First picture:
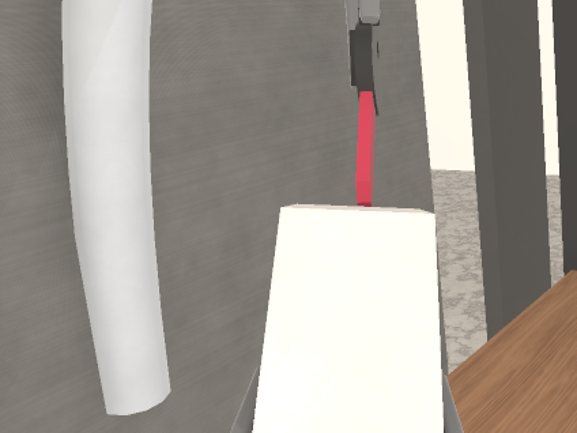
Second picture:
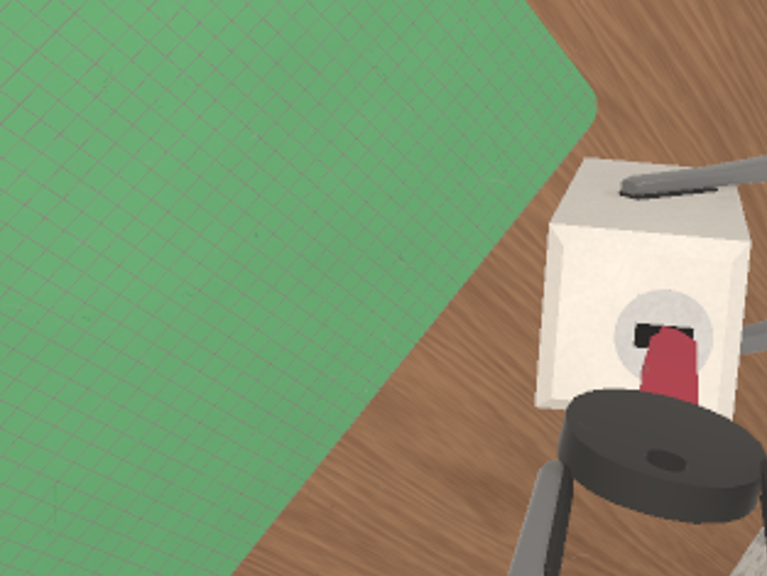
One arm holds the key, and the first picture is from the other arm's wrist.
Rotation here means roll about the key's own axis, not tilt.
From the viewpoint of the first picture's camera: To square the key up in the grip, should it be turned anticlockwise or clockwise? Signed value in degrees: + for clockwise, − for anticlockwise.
14
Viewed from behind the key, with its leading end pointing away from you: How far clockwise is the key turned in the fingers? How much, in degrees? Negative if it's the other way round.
14
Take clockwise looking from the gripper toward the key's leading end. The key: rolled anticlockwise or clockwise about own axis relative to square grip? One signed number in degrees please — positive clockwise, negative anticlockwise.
14
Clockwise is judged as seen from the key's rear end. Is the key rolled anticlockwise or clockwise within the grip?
Clockwise
